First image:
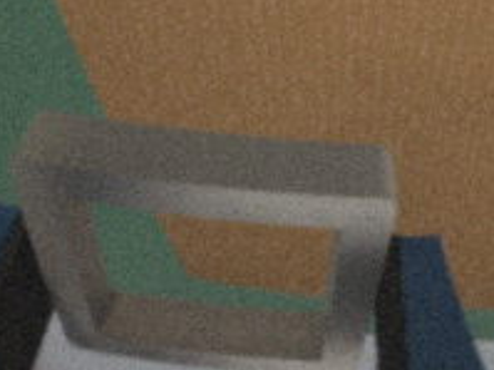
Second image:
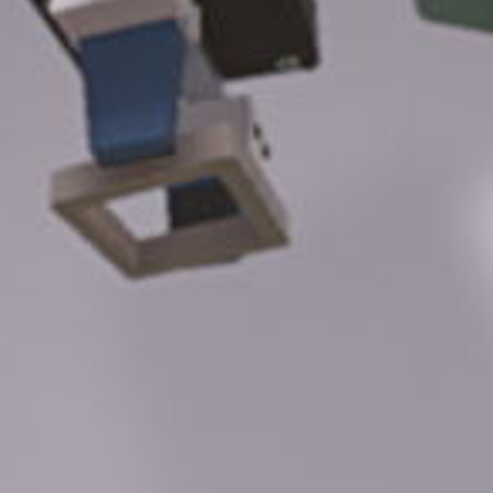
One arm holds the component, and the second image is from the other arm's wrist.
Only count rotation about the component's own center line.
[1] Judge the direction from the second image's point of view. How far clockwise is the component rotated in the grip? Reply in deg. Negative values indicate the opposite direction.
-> -4
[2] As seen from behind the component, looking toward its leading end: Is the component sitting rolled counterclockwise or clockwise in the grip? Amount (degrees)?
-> clockwise, 4°
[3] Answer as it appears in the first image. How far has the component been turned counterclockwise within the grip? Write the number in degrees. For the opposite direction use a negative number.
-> -4
